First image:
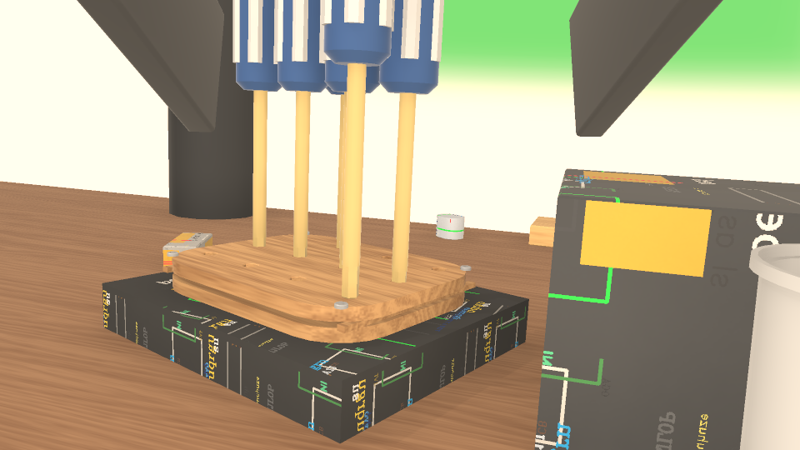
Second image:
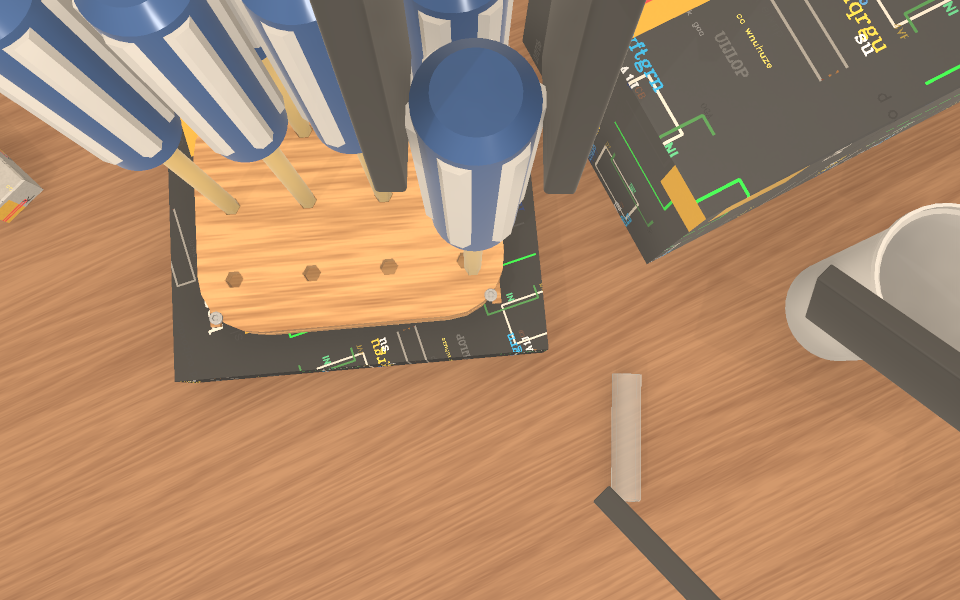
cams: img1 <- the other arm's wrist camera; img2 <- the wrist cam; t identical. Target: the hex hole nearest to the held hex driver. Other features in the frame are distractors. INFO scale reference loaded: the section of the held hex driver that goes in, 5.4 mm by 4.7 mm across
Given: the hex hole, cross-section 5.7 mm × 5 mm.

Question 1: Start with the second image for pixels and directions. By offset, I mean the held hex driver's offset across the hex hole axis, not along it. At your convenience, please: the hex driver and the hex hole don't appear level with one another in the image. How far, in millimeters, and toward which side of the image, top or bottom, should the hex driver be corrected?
Toward the top, 2.7 mm

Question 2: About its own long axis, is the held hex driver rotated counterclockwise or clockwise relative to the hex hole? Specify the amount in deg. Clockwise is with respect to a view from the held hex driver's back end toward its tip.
clockwise, 3 deg
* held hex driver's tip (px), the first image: (350, 296)
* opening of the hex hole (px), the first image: (351, 294)
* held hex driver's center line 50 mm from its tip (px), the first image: (355, 131)
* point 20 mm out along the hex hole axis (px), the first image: (353, 230)
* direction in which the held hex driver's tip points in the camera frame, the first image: [-0.04, 0.98, 0.17]
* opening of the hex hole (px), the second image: (465, 260)
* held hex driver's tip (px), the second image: (472, 268)
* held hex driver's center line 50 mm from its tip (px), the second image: (473, 232)
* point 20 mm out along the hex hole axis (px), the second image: (465, 246)
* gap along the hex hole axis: 0.2 mm
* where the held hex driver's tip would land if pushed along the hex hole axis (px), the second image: (472, 268)
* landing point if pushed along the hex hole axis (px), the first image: (350, 297)
